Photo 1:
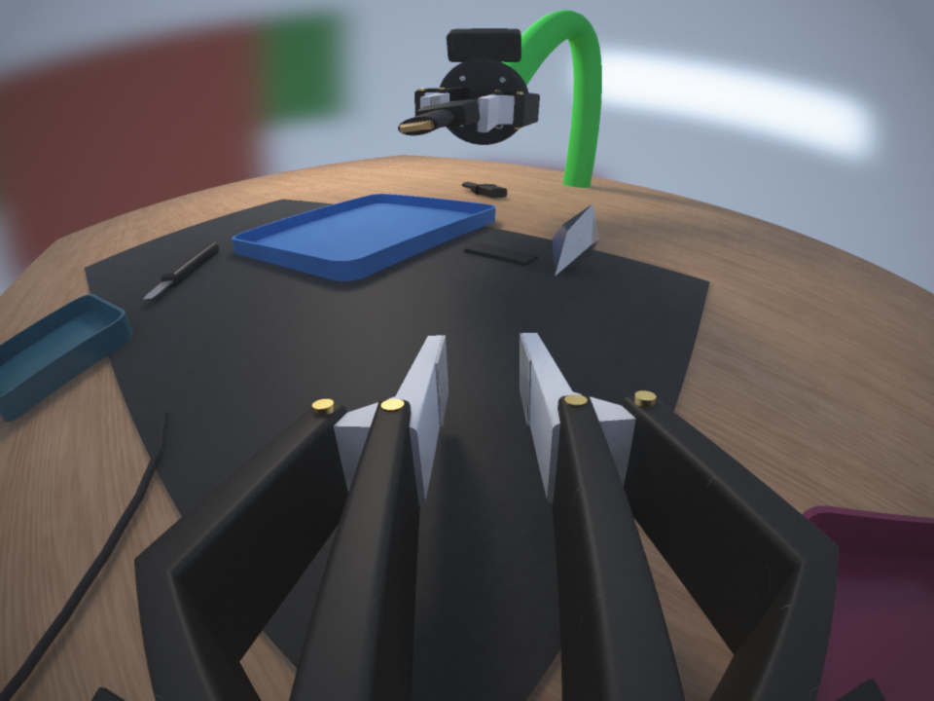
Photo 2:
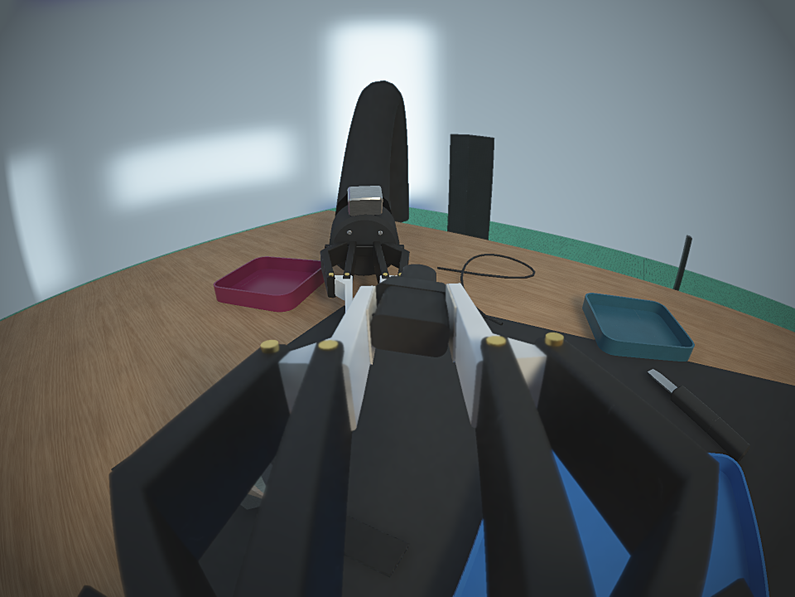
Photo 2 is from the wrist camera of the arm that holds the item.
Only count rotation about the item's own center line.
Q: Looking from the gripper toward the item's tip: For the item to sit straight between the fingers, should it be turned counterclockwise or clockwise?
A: Counterclockwise
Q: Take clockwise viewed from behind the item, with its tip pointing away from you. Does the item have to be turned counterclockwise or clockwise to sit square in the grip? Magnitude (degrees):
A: 9 degrees counterclockwise
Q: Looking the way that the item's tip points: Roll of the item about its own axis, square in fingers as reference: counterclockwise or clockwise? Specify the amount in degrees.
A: 9 degrees clockwise
